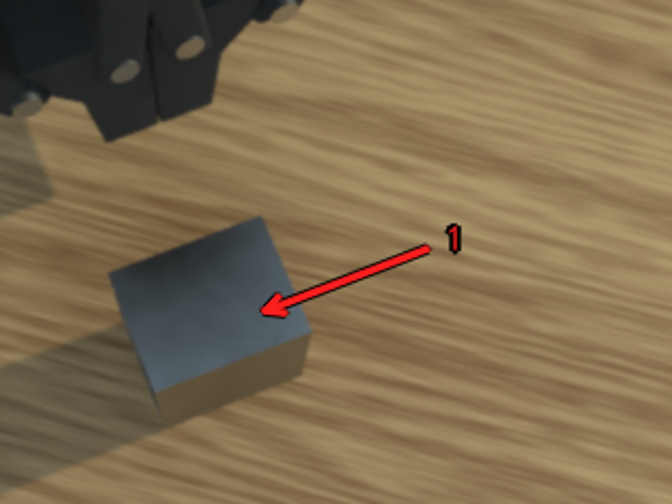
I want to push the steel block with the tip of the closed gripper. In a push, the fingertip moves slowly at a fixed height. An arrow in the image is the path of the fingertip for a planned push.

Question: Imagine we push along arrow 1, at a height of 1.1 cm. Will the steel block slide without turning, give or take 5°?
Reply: Yes.
